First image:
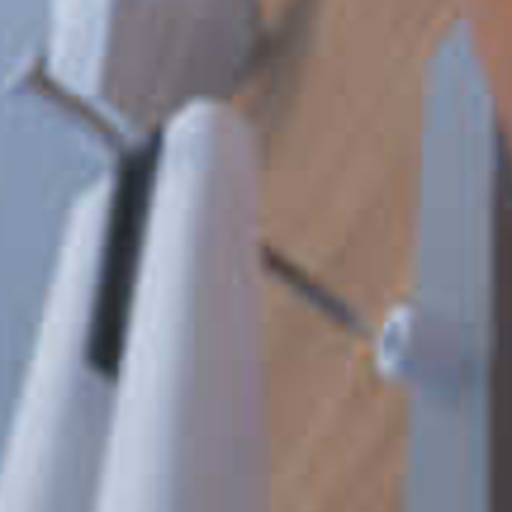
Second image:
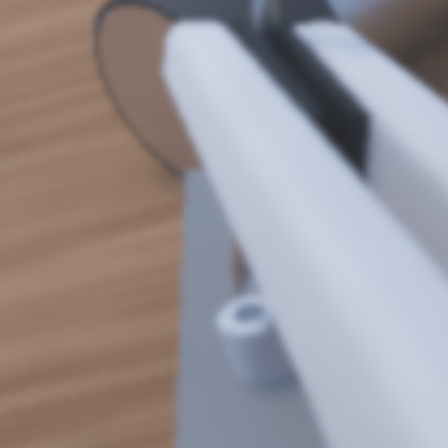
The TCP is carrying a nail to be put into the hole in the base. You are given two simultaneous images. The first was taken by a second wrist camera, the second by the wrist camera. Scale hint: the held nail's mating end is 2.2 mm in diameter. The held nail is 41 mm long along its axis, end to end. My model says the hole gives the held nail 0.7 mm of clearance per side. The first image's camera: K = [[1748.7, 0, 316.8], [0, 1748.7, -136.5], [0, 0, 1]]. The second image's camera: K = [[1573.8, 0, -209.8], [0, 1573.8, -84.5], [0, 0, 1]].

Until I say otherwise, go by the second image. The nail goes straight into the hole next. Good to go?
Not yet. Swing the nail's back end 22° to the left and 3° nearer to the camera, pivoting on its tip. Then guide it straight in.
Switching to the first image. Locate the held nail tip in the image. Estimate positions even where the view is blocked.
x=371, y=337
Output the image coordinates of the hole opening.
x=390, y=340
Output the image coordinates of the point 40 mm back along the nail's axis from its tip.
x=33, y=79
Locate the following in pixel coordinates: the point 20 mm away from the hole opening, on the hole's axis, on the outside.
x=183, y=275
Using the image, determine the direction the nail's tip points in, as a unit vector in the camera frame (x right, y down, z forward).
[0.71, 0.62, 0.33]
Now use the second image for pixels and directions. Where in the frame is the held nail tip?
x=239, y=299
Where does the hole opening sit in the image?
x=249, y=312
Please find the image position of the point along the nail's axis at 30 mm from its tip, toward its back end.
x=264, y=12
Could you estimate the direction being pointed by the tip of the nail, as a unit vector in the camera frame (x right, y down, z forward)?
[-0.01, 0.97, 0.25]
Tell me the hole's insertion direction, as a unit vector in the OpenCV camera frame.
[0.37, 0.90, 0.24]
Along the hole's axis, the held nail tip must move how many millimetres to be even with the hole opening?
1.7 mm
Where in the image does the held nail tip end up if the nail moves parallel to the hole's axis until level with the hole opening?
x=244, y=313
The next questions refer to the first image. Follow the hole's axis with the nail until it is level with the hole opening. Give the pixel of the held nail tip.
x=388, y=342
